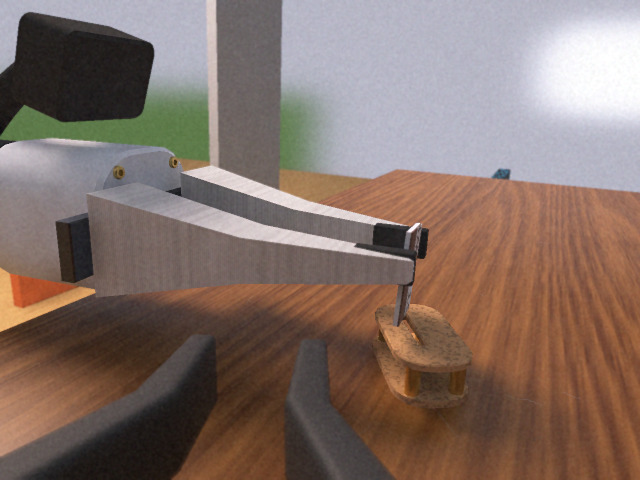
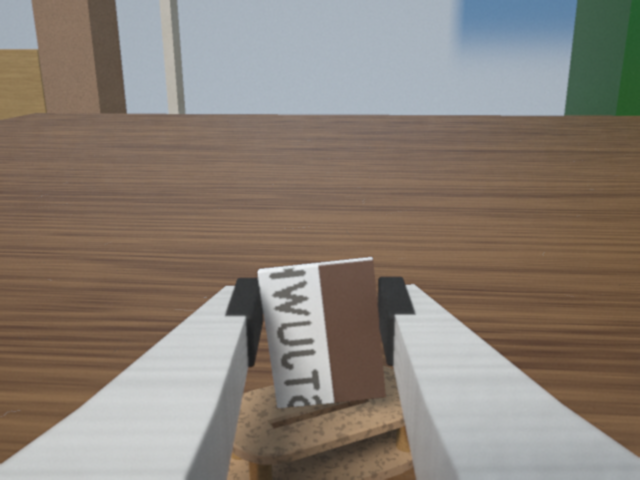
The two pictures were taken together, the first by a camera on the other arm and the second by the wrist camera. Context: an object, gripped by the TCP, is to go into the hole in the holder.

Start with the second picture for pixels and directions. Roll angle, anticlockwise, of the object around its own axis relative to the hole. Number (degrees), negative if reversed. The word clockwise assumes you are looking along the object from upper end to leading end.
-25
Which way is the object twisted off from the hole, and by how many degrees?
Clockwise, 25°
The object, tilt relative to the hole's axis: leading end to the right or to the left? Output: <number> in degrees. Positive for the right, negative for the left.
+6
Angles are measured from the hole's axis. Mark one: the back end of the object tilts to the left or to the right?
left
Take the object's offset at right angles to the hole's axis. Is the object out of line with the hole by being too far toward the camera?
Yes
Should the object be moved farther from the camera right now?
Yes
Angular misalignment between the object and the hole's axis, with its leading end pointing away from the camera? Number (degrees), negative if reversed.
-2
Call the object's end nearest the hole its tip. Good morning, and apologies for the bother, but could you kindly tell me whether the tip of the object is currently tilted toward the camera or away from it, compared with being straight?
Toward
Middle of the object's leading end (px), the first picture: (401, 316)
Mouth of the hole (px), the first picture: (412, 328)
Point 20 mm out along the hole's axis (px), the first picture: (417, 275)
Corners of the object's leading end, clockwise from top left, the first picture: (403, 306), (409, 307), (398, 327), (392, 326)
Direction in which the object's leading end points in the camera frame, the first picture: [-0.11, 0.97, 0.19]
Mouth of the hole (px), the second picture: (321, 410)
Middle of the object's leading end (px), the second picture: (331, 400)
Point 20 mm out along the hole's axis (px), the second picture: (321, 331)
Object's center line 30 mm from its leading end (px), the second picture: (316, 273)
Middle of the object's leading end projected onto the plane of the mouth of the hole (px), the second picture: (331, 420)
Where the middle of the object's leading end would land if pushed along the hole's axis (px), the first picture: (400, 329)
